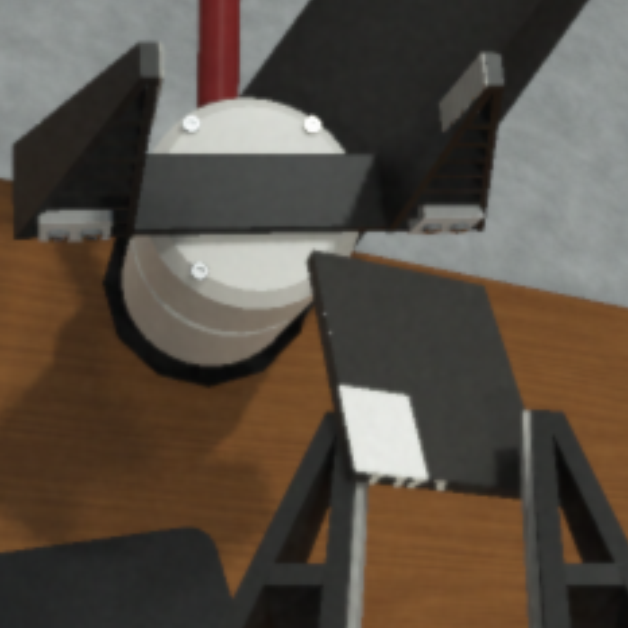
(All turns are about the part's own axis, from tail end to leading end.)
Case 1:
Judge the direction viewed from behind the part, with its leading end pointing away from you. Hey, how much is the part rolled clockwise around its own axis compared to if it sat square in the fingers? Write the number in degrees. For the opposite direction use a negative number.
+28
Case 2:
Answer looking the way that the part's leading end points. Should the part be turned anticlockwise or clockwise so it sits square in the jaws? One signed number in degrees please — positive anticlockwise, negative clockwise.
+28
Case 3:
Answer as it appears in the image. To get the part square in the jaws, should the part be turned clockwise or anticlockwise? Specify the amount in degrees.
28 degrees anticlockwise
